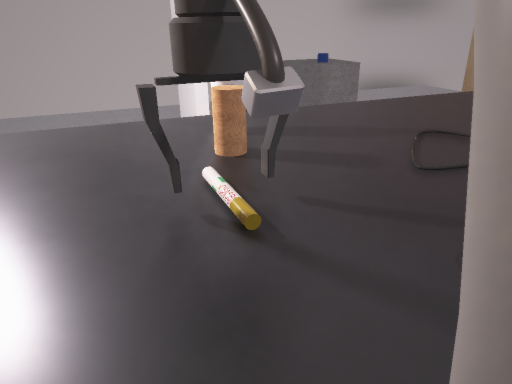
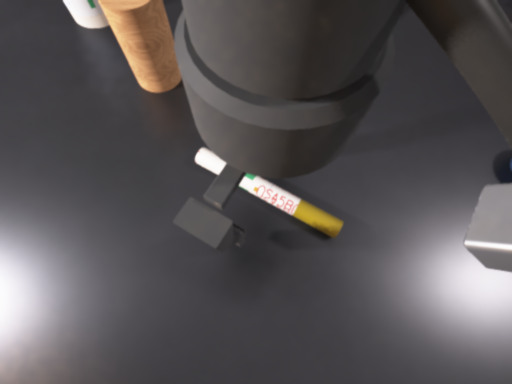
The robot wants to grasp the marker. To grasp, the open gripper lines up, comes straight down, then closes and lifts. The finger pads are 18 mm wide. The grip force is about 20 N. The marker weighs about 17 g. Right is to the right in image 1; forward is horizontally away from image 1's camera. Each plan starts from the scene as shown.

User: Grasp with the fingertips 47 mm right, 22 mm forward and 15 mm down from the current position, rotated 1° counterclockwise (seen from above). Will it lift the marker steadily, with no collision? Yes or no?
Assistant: No

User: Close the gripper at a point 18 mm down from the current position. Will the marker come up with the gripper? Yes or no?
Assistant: Yes

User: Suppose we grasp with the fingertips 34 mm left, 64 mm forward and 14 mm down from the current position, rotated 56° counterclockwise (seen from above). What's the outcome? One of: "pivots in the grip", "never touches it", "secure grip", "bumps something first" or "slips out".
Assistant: slips out

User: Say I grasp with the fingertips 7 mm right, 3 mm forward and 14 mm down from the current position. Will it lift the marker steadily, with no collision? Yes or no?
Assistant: Yes

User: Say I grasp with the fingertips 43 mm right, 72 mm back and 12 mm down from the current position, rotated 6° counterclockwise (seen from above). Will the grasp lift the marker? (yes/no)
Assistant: no

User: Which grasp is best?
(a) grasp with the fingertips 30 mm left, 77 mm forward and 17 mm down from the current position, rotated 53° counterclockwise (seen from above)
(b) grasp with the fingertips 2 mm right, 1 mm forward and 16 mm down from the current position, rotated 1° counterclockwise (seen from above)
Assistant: (b)

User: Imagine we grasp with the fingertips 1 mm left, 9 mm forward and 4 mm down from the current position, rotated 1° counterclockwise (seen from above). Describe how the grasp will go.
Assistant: The fingers miss it, and close on air.

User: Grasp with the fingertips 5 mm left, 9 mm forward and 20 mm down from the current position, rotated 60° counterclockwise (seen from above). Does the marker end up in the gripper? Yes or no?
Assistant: Yes

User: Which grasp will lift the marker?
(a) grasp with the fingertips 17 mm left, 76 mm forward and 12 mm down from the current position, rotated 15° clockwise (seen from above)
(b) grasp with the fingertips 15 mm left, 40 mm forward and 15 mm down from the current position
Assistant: (b)

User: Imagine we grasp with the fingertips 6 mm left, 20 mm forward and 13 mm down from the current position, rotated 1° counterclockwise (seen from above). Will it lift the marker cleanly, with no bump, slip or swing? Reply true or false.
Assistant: true

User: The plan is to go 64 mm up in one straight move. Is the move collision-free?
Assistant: Yes
